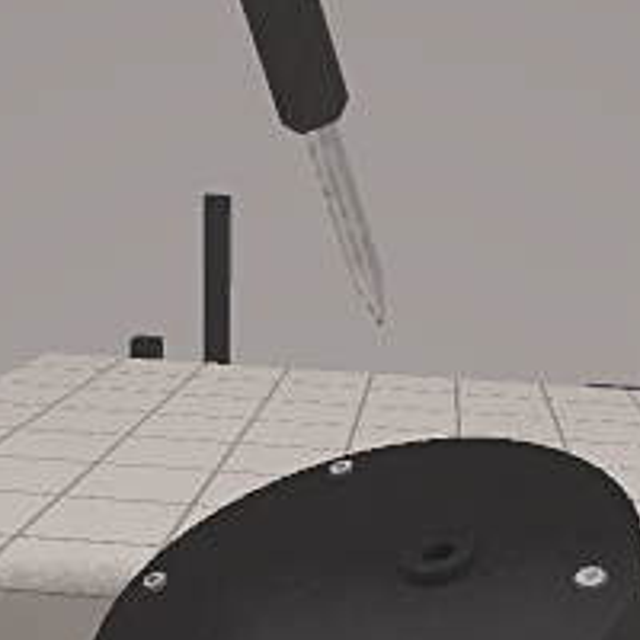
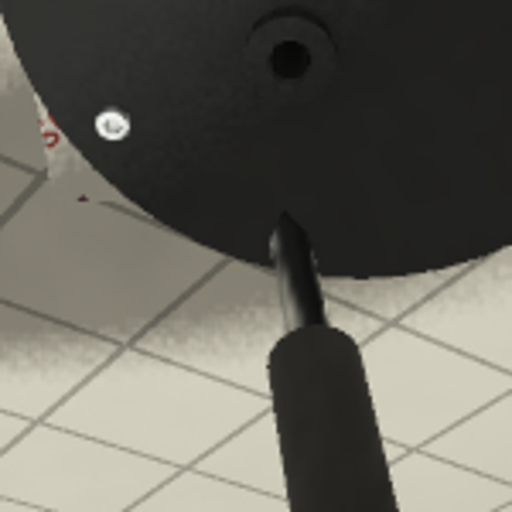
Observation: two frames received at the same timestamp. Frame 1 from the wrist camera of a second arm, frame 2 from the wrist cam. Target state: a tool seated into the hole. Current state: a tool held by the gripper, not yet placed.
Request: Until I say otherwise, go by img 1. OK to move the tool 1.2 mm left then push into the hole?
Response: No. Tilt the tool's rear end 2° right and 6° closer to the camera, pivoting on its tip. Then make that move, and slide it straight in.
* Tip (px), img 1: (382, 325)
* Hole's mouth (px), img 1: (437, 550)
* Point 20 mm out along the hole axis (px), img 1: (410, 451)
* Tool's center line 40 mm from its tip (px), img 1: (295, 48)
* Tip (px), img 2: (284, 213)
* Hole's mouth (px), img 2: (290, 61)
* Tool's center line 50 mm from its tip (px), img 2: (336, 473)
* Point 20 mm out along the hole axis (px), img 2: (289, 124)
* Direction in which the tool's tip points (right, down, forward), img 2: [-0.17, -0.66, 0.73]
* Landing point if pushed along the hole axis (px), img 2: (286, 68)
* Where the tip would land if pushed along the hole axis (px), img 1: (444, 548)
